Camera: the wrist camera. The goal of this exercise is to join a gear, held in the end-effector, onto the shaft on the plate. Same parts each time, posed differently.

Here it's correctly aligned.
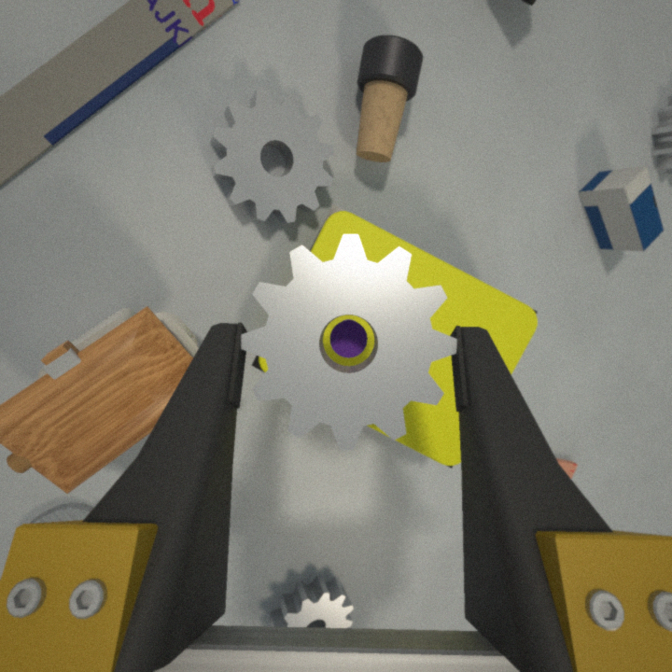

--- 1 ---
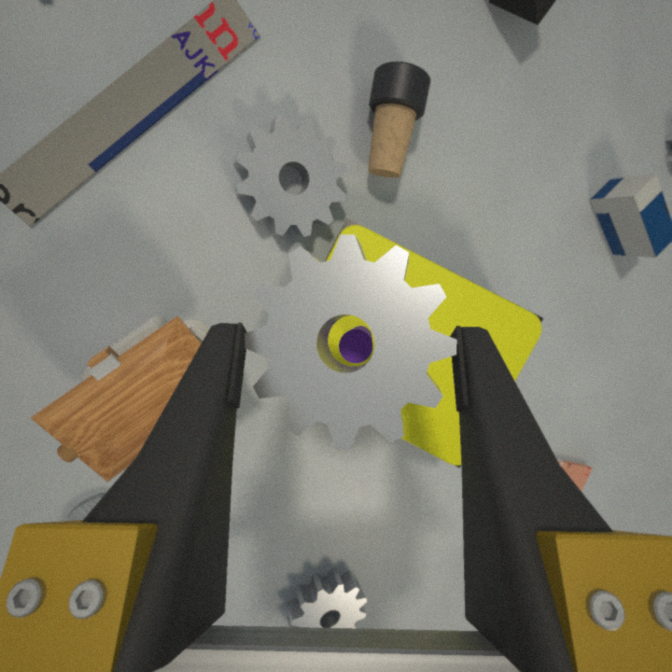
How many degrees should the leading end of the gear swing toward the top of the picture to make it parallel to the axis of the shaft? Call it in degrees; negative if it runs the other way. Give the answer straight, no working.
0

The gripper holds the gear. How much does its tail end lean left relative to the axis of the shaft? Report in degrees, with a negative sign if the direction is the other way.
5

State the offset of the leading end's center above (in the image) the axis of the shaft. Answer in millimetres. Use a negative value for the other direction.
2.5

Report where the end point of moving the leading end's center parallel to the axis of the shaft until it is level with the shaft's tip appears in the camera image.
(355, 337)

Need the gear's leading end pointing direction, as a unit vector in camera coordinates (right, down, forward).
[0.16, -0.05, 0.99]

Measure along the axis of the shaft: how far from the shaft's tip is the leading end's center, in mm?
Unclear when looking along the axis: probably 16 to 28 mm. A look from the side would settle it.

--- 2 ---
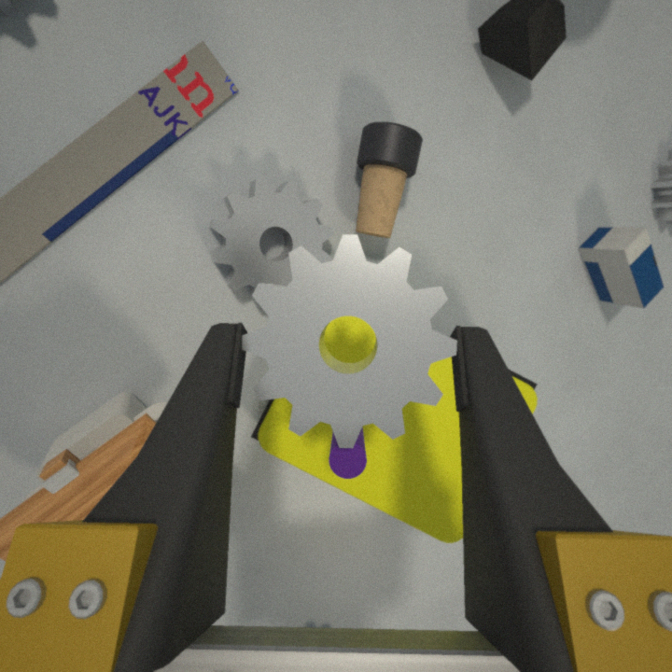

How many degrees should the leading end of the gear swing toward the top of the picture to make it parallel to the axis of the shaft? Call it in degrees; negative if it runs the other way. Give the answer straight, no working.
-4

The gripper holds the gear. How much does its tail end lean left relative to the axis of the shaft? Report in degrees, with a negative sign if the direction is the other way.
2

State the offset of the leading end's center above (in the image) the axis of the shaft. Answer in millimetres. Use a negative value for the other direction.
31.6

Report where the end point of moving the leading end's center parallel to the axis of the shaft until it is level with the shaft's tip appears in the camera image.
(349, 337)

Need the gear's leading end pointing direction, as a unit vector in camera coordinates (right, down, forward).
[0.05, -0.13, 0.99]

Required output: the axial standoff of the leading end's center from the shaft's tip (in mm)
4.7 mm

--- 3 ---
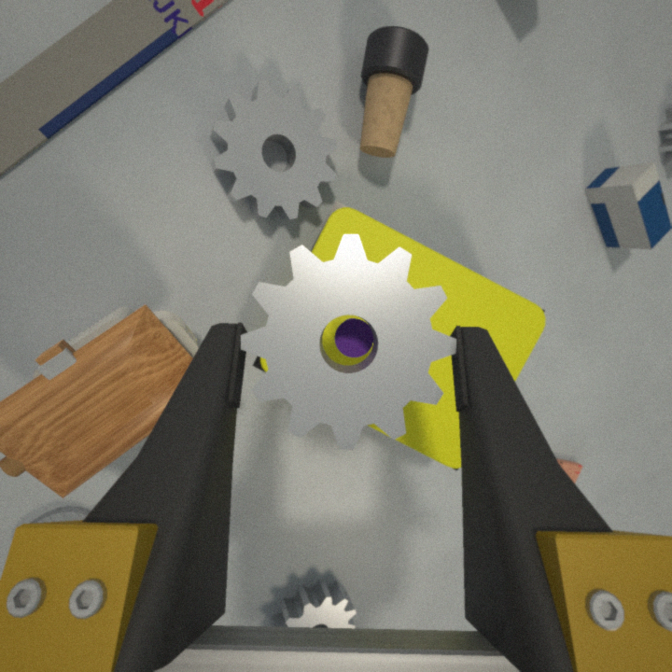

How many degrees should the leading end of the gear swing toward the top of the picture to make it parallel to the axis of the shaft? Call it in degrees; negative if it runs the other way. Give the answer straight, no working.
-1

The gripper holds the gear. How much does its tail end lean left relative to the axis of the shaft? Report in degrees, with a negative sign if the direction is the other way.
-1

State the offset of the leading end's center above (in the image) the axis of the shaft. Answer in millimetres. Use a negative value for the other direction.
-0.3

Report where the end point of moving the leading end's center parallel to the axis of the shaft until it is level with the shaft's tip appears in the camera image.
(347, 339)

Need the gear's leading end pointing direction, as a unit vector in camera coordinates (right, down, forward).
[-0.01, -0.07, 1.00]

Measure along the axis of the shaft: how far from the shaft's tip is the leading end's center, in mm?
Unclear when looking along the axis: probably 2 to 13 mm. A look from the side would settle it.

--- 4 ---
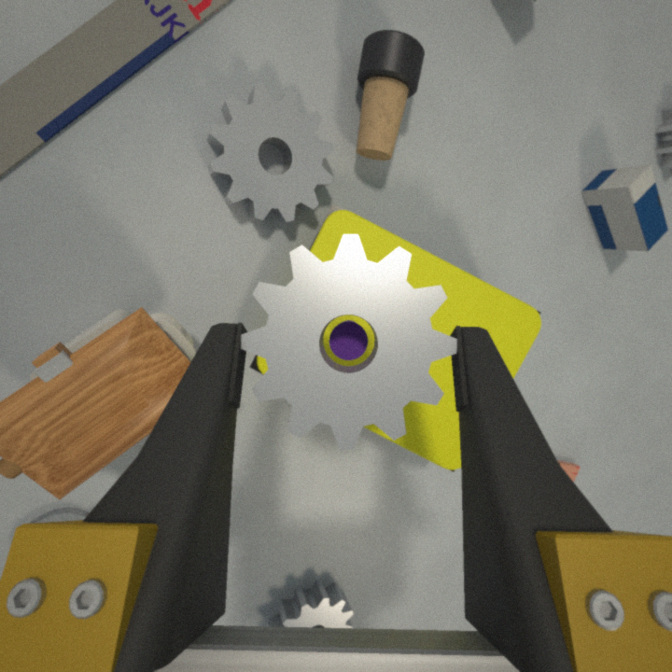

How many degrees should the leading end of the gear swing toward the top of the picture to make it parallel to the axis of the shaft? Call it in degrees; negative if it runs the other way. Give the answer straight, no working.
0

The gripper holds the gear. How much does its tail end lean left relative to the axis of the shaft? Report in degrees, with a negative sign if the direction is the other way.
0

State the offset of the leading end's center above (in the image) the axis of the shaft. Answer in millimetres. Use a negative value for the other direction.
0.3

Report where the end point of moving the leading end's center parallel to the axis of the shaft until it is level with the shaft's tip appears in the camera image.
(348, 339)

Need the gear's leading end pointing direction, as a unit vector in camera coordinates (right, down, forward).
[0.02, -0.06, 1.00]

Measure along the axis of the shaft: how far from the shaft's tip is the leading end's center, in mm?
Unclear when looking along the axis: probably 2 to 13 mm. A look from the side would settle it.

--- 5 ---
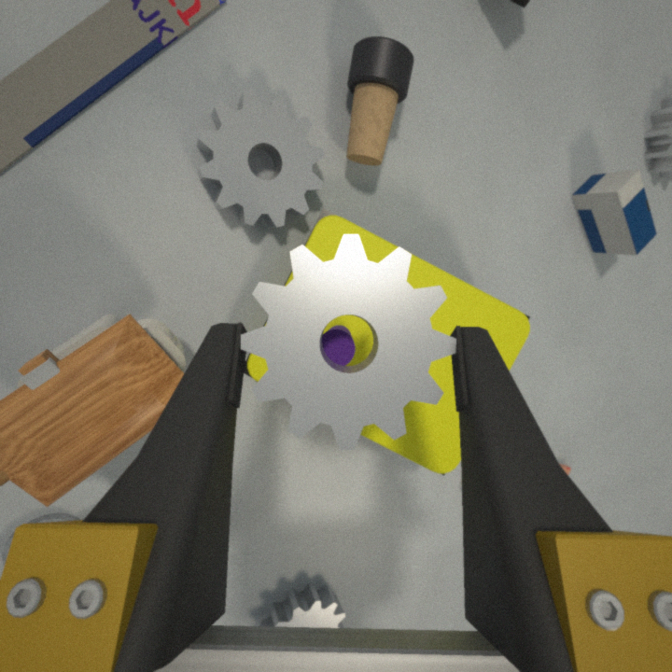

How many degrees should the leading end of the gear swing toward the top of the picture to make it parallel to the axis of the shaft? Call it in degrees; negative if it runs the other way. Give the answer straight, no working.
0

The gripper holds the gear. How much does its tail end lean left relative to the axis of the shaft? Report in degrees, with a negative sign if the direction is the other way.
-1

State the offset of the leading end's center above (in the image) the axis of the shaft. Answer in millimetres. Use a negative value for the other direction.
2.3

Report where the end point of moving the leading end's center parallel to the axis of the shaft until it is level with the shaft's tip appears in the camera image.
(347, 339)

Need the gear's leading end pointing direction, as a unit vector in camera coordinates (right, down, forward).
[-0.01, -0.06, 1.00]

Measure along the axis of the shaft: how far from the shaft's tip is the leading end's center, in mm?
Unclear when looking along the axis: probably 3 to 14 mm. A look from the side would settle it.

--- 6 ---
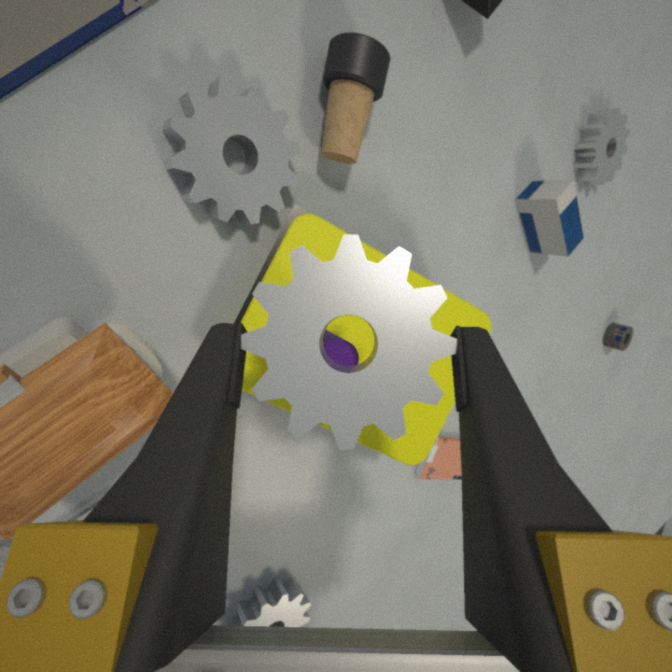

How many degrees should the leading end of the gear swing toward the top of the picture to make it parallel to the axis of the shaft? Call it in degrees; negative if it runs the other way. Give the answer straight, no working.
3

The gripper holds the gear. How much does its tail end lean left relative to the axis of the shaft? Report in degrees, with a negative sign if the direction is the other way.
11

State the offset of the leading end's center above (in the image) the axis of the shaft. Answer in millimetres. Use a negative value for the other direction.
5.1

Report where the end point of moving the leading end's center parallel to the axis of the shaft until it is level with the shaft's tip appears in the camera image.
(345, 338)

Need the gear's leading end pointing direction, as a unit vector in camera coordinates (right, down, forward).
[0.01, -0.06, 1.00]

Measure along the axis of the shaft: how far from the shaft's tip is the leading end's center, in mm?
Unclear when looking along the axis: probably 3 to 14 mm. A look from the side would settle it.

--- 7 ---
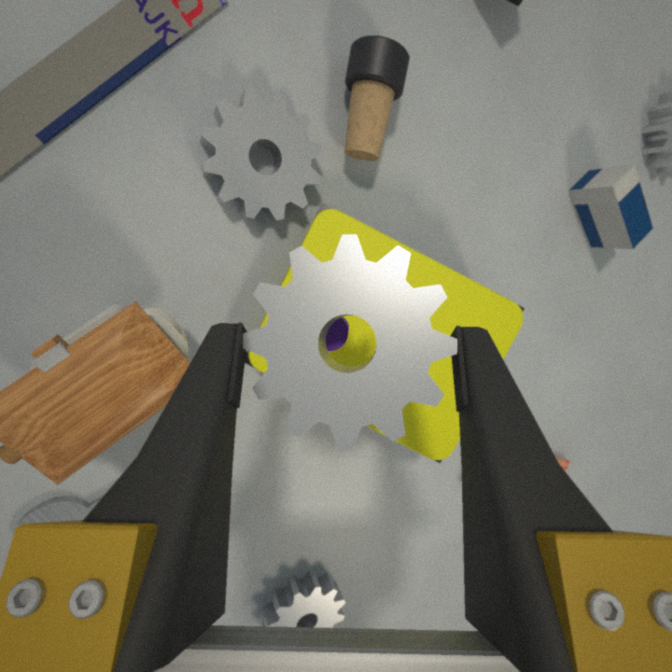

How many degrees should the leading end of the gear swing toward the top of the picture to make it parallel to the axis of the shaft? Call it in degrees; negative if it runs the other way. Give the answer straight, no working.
1

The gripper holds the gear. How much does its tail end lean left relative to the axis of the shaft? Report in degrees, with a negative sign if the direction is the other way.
4

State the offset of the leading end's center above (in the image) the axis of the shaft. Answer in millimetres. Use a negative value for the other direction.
-1.7

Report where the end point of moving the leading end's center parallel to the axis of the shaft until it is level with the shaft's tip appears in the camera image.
(351, 338)

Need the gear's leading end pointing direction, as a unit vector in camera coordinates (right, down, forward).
[0.09, -0.04, 1.00]

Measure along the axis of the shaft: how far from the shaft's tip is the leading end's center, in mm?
Unclear when looking along the axis: probably 8 to 19 mm. A look from the side would settle it.
